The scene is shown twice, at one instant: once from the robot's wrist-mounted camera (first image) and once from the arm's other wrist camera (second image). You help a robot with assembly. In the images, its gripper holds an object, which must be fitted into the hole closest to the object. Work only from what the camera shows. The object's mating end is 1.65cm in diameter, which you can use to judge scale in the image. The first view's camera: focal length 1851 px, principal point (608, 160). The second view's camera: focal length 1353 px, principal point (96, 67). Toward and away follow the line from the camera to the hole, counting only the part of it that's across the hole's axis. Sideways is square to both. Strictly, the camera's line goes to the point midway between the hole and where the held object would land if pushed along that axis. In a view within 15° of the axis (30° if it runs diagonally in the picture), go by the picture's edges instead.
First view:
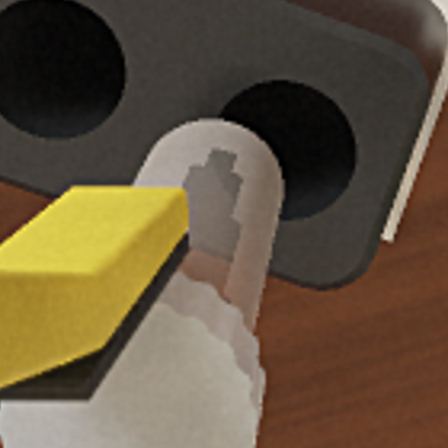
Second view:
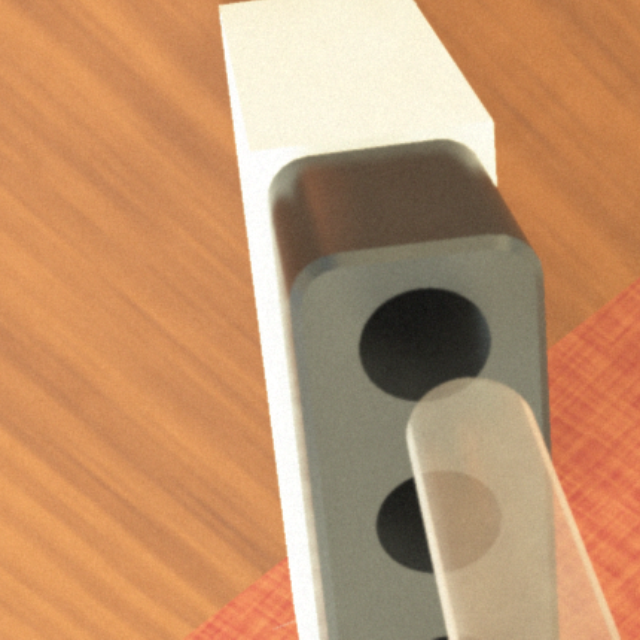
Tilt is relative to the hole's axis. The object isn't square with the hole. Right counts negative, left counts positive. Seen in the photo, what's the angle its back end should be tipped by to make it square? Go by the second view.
-3°
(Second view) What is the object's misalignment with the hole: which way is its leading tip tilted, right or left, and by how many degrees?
Right, 3 degrees
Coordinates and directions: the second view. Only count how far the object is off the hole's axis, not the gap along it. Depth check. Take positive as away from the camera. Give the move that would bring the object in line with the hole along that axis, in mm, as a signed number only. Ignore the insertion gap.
-6
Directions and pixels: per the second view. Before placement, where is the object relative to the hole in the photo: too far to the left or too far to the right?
It's too far to the right.
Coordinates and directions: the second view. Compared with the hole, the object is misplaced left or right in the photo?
Right
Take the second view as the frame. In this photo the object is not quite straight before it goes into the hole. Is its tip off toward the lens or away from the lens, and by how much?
Away from the lens, 6°
